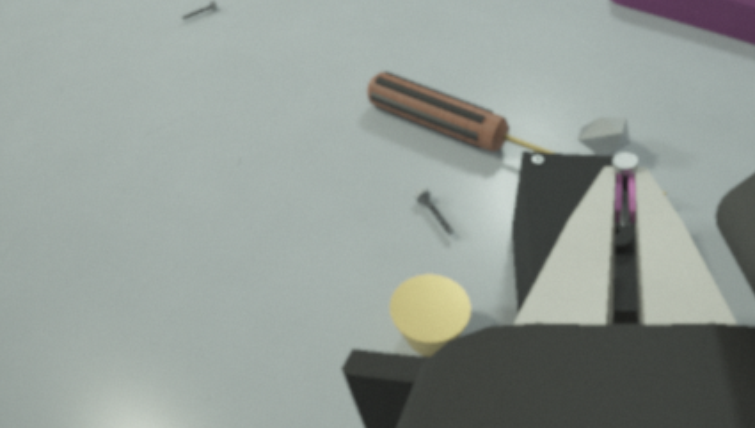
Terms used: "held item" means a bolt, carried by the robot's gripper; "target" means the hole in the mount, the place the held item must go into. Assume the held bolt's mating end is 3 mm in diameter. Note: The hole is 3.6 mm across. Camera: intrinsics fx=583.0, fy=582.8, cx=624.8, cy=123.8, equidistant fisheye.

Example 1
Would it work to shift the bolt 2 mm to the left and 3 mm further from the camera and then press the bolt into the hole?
No. Swing the bolt's rear end 13° to the right, pivoting on its tip. Then make that move, and push it straight in.
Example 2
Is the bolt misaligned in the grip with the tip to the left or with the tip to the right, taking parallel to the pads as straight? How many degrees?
0°
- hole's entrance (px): (615, 229)
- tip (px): (625, 222)
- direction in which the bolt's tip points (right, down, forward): [0.00, 0.81, 0.58]
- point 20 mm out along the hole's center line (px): (629, 186)
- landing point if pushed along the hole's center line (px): (620, 238)
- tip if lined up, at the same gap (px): (620, 213)
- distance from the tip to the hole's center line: 4 mm
